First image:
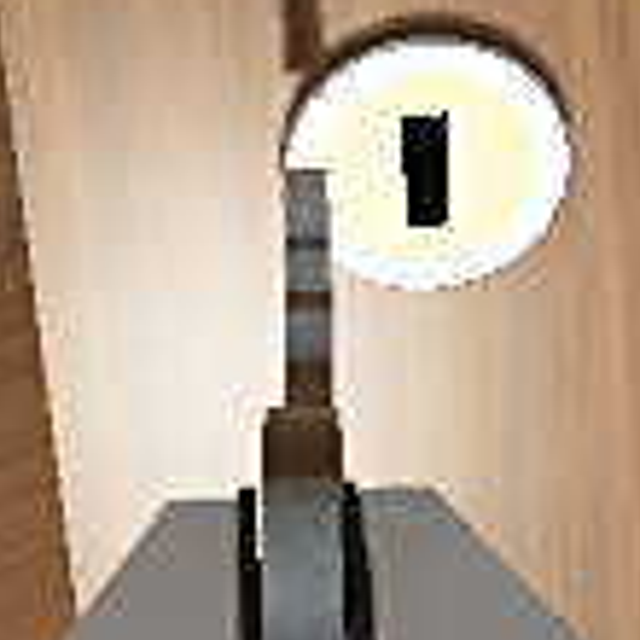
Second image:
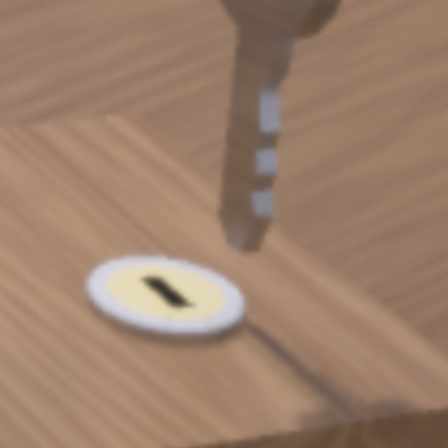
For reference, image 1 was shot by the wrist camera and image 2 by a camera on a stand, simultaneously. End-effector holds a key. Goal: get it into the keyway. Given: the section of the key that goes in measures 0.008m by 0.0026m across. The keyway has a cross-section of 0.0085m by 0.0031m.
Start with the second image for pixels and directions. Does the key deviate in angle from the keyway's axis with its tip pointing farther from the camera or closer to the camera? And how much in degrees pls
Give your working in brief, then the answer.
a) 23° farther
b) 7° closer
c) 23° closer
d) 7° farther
Tip at (243, 249)
20 mm back along its center line: (260, 89)
If it were straight, that would be at (265, 96)
The difference has a component of 8.0 px farther from the camera
At about 3.21 px/mm, that's 8.0 / 3.21 = 2.5 mm
Its rear end leans asin(2.5 / 20) = 7° that way, so its tip points closer to the camera
Answer: b
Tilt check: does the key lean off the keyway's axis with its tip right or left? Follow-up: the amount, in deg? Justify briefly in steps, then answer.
Tip at (243, 249)
20 mm back along its center line: (260, 89)
If it were straight, that would be at (265, 96)
The difference has a component of 5.8 px left
At about 8.76 px/mm, that's 5.8 / 8.76 = 0.7 mm
Its rear end leans asin(0.7 / 20) = 2° that way, so its tip points right
Answer: 2° right
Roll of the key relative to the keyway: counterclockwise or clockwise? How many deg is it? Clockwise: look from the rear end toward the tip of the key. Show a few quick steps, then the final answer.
Across its tip, its midline runs from (234, 250) to (252, 248)
Matched to the keyway, that would run from (234, 250) to (252, 248)
So it's rolled about 0°
Answer: 0°
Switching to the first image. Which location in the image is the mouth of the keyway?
(426, 170)
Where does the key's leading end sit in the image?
(307, 183)
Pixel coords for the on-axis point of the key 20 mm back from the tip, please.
(310, 401)
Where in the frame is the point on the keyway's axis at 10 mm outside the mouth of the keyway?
(441, 250)
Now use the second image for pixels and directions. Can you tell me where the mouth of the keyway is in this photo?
(165, 292)
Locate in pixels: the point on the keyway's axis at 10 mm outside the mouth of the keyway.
(176, 217)
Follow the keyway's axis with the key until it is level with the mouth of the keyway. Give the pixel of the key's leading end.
(236, 297)
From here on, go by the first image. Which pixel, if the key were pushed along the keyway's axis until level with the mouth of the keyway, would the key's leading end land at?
(303, 134)
